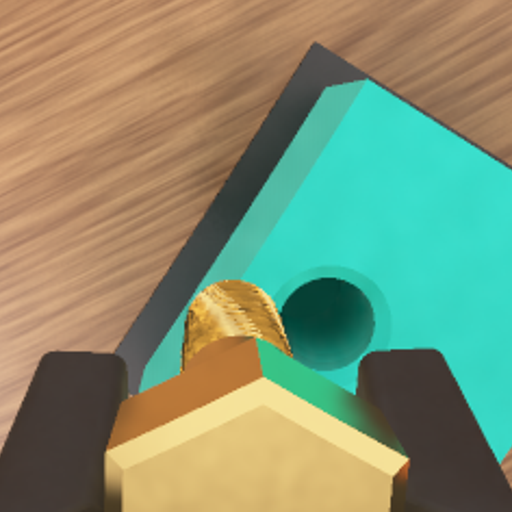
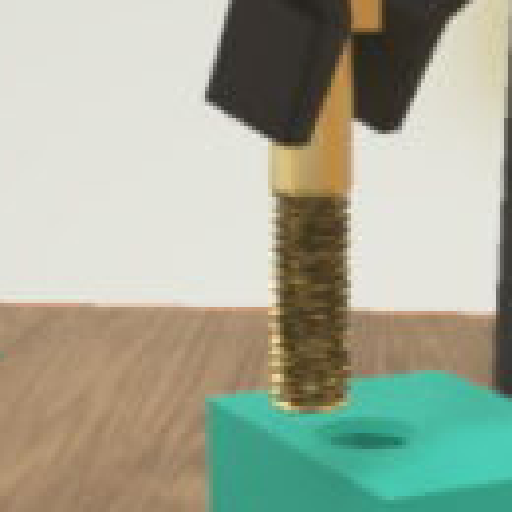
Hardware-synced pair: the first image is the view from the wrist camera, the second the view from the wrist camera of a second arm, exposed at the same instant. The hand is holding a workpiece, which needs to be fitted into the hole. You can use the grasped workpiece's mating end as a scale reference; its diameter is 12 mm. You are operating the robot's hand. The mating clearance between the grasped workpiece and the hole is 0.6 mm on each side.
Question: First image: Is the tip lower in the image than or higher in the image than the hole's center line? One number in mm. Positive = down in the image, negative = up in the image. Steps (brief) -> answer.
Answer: Tip at (232, 323), hole at (328, 328)
Gap along the axis ≈ 7.3 mm
Pushed straight in, it lands at (231, 311)
Its miss has a component of 18.1 px up in the image
Scale that way ≈ 7.21 px/mm
Offset = 18.1 / 7.21 = 2.5 mm
Final answer: -2.5
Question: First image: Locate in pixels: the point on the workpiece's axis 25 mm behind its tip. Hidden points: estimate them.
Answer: (237, 376)
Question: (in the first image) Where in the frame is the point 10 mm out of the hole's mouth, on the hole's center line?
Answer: (337, 345)
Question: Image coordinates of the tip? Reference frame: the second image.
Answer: (310, 403)
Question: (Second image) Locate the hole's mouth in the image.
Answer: (366, 433)
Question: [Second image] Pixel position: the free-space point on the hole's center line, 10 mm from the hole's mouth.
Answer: (367, 370)
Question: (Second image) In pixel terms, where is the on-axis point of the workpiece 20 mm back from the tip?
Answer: (310, 268)
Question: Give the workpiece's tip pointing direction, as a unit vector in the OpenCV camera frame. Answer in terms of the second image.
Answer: [-0.02, 0.94, 0.35]
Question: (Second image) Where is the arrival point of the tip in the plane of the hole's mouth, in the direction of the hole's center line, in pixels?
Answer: (310, 450)
